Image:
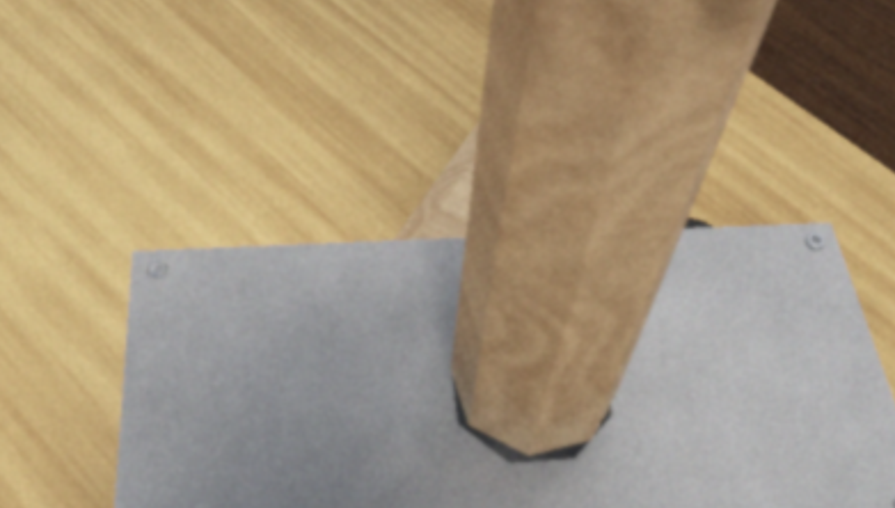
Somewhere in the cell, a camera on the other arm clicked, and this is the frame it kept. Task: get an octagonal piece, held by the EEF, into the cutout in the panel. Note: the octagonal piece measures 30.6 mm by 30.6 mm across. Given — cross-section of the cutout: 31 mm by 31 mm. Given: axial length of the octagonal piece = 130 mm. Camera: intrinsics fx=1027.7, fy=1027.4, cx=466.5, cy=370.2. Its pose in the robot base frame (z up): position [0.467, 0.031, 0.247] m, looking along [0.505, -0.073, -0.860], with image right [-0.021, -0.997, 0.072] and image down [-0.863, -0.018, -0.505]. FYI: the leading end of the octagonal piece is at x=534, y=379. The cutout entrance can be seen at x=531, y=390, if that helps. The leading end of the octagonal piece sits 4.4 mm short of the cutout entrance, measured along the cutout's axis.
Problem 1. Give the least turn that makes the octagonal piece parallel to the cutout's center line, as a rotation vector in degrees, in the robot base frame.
[0, 0, 0]
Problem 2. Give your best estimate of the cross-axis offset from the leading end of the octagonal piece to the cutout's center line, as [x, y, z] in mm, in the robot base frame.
[0.0, 0.1, 0.0]
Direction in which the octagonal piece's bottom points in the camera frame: [-0.07, 0.51, 0.86]
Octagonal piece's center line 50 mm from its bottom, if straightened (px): x=576, y=217
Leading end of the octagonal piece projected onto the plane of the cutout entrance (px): x=531, y=390
